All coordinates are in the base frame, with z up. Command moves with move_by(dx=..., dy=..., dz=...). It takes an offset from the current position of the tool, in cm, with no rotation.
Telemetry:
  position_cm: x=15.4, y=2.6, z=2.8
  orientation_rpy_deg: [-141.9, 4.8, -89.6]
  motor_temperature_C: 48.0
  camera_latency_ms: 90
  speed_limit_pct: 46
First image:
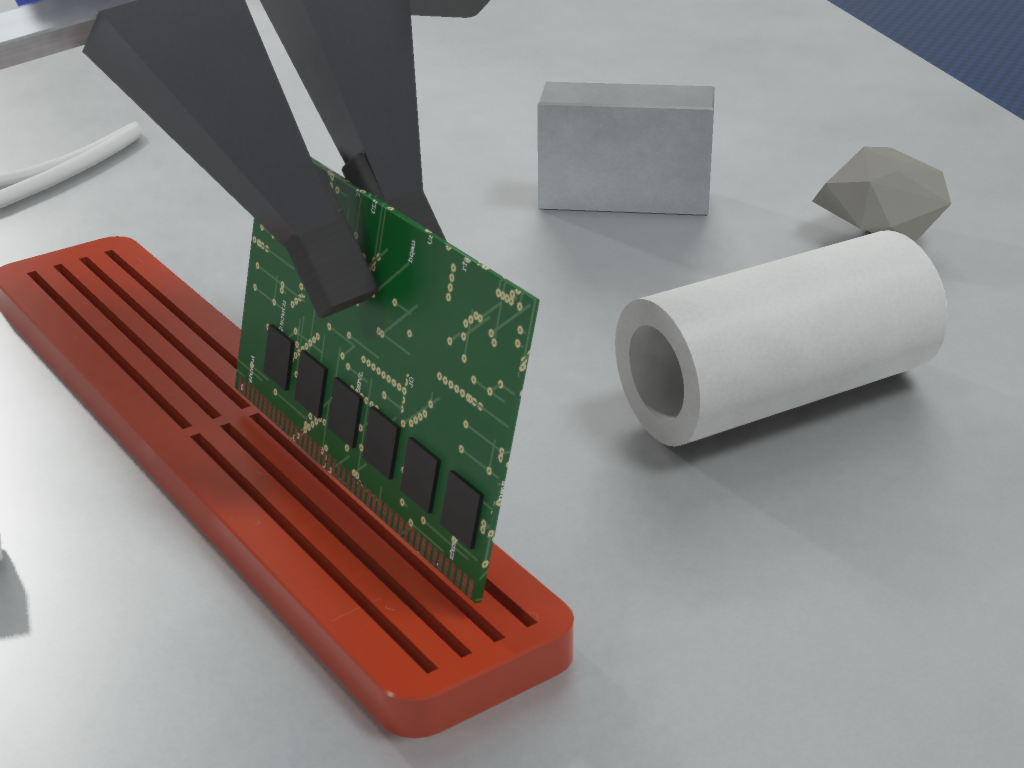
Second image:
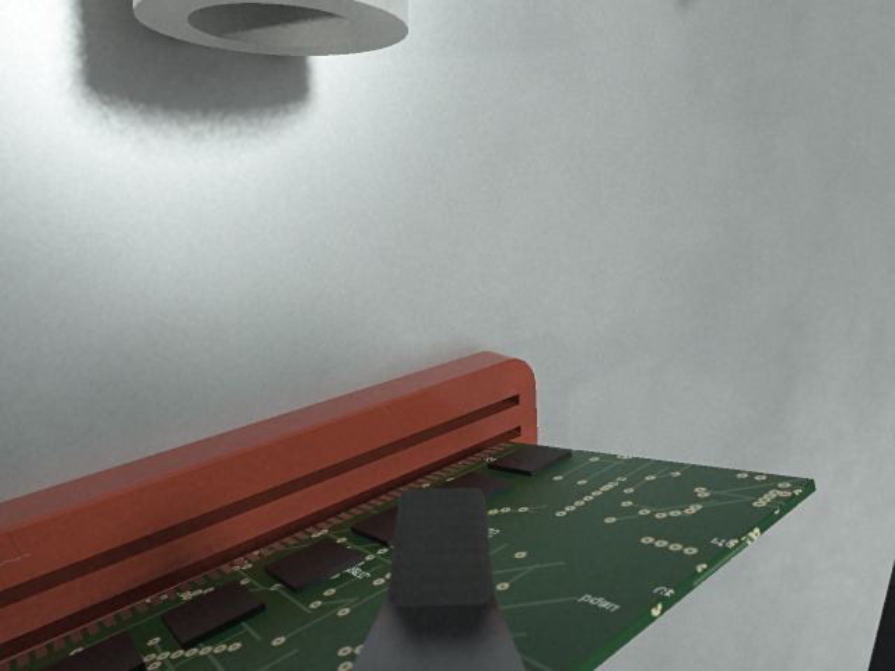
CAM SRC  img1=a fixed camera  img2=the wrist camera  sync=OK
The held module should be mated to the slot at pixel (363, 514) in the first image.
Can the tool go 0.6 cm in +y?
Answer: move_by(dx=0.0, dy=0.6, dz=0.0)
